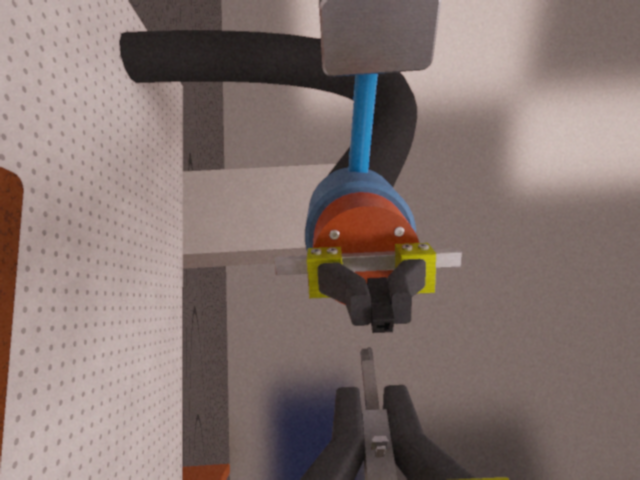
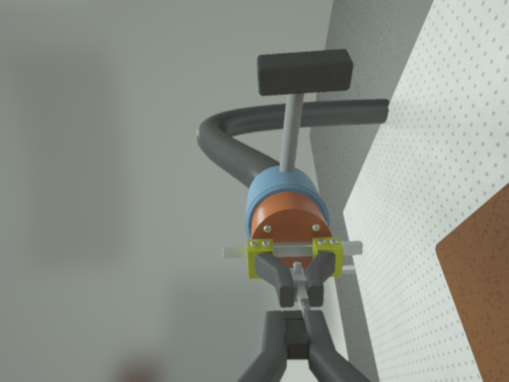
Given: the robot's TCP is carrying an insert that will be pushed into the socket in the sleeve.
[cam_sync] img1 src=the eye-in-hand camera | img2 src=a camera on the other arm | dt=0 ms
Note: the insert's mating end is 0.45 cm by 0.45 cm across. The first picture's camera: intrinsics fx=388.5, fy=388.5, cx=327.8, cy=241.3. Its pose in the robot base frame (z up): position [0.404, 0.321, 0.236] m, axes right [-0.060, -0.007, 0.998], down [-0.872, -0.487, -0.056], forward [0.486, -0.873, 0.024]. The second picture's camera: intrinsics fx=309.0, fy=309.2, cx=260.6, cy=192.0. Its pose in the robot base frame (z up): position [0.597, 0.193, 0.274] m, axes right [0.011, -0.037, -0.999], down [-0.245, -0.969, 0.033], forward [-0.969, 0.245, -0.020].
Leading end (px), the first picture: x=365, y=349
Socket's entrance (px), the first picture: x=383, y=327
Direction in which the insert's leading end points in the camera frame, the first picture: [-0.03, -0.69, 0.73]
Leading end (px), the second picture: x=306, y=311
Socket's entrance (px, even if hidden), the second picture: x=292, y=318
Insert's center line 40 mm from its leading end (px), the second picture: x=297, y=282
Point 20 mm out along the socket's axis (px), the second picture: x=288, y=298
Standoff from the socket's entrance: 9 mm
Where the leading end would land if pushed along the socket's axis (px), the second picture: x=309, y=320
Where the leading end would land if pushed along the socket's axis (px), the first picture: x=363, y=329
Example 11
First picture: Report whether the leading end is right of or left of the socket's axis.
Left
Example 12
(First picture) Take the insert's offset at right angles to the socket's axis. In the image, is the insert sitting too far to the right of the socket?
No
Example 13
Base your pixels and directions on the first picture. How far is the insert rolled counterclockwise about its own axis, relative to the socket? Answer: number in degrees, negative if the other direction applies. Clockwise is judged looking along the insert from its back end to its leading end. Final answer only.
0
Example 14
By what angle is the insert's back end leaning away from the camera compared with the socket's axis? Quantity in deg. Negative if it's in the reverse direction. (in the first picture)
+3
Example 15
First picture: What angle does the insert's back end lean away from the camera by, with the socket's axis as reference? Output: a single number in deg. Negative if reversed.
+3
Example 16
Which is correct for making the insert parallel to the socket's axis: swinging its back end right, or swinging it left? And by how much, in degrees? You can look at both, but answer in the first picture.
0 deg
